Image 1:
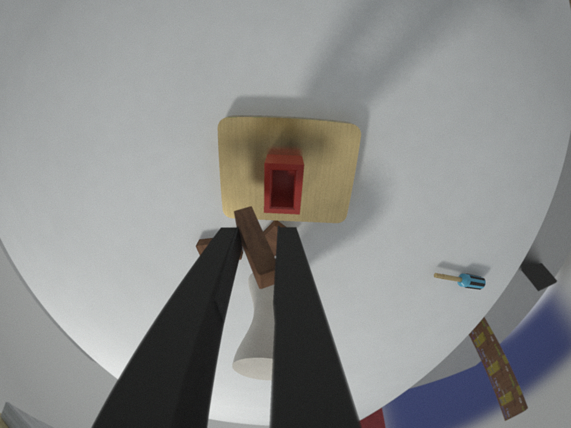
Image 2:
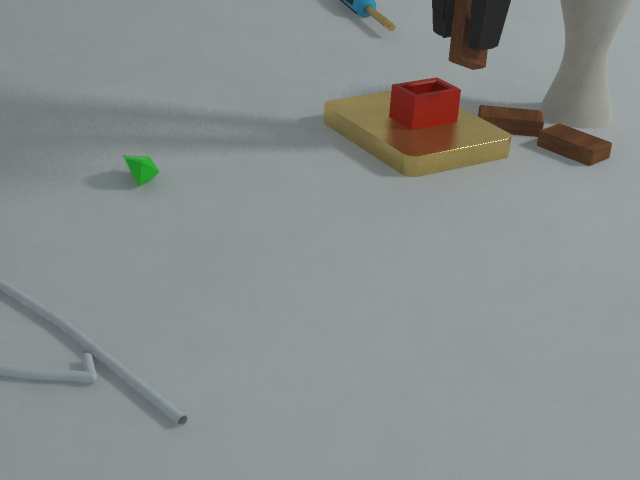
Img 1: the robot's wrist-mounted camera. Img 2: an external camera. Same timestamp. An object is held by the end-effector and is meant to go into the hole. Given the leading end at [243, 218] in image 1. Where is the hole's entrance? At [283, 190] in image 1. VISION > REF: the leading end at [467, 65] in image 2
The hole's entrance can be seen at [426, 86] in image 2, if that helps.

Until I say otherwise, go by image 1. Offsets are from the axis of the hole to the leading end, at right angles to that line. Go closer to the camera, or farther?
Closer.

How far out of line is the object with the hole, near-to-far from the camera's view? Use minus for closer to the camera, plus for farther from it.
+10.2 mm

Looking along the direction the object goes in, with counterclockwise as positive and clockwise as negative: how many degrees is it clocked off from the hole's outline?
4°

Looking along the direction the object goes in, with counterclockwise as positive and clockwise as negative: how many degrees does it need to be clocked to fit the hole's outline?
-4°

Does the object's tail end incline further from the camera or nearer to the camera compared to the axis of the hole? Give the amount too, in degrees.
Further, 18°

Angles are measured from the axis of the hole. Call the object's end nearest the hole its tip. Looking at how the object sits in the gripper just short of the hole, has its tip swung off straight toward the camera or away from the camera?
Its tip has swung 18° toward the camera.

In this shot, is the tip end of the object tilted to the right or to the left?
It's tilted to the left.
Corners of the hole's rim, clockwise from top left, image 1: [271, 170], [296, 171], [293, 208], [270, 207]
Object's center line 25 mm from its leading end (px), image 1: [265, 270]
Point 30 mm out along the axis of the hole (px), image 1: [281, 226]
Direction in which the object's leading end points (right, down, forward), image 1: [-0.40, -0.74, 0.54]
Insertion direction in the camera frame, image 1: [0.01, -0.51, 0.86]
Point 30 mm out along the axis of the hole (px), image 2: [433, 19]
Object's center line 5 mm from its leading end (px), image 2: [468, 53]
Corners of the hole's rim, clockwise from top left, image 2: [402, 85], [435, 80], [450, 88], [416, 93]
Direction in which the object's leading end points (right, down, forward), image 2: [-0.12, 0.99, -0.10]
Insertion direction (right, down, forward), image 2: [-0.06, 0.89, 0.46]
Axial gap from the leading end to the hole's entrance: 13.8 mm
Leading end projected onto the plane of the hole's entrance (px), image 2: [463, 96]
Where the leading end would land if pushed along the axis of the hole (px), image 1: [248, 203]

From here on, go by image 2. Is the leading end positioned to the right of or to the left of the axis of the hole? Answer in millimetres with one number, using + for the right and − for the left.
16.1

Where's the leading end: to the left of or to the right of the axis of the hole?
Right

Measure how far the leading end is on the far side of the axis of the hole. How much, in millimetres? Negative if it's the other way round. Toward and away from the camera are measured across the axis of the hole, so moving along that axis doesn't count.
-7.3

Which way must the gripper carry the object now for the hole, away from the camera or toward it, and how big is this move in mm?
Away from the camera, 7.3 mm.
